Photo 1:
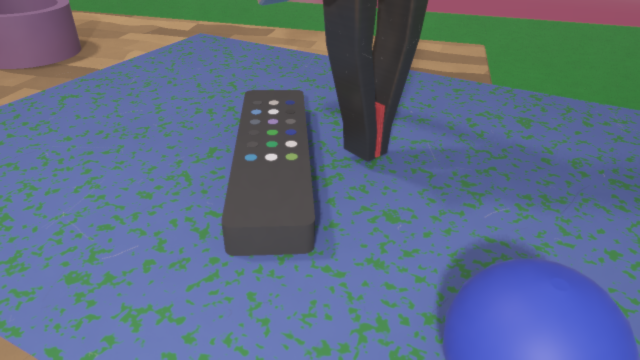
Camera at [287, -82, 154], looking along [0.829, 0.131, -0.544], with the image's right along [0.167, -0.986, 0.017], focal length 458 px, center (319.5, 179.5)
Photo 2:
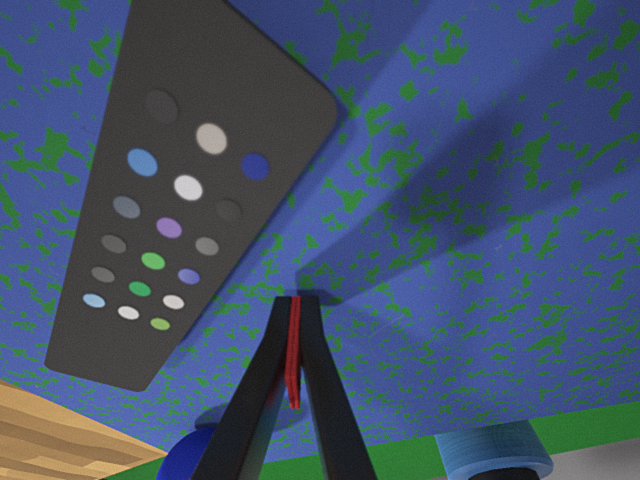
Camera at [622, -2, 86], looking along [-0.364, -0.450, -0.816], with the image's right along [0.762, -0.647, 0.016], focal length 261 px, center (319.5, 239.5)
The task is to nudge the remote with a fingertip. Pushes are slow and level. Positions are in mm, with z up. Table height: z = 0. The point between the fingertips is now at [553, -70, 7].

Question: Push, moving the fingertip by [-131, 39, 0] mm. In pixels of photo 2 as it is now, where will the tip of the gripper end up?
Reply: [85, 379]

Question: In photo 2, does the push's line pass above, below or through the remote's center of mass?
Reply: Below it

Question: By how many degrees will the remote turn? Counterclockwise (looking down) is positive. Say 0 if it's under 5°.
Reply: -14

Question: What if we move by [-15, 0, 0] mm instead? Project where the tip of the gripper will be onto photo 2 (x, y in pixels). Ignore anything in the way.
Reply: [274, 326]
